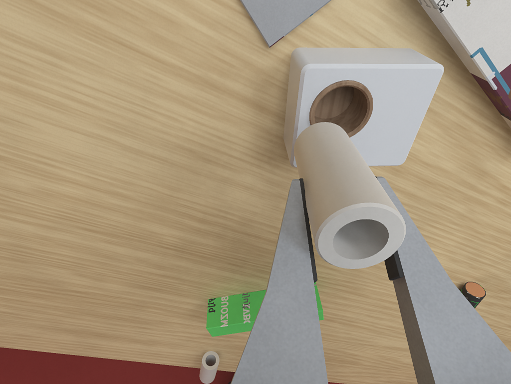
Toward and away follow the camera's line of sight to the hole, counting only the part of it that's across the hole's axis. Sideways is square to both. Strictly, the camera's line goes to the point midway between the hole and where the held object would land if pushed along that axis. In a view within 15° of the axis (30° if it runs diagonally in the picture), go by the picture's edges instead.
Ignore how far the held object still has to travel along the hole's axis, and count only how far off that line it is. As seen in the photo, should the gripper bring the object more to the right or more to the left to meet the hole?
It should bring it more to the right.

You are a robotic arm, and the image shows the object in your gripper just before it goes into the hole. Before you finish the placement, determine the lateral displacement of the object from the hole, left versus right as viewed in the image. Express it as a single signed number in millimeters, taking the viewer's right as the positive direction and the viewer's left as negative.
-14 mm

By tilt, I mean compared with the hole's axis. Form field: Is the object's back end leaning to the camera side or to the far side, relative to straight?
The back end leans 8° to the camera side.
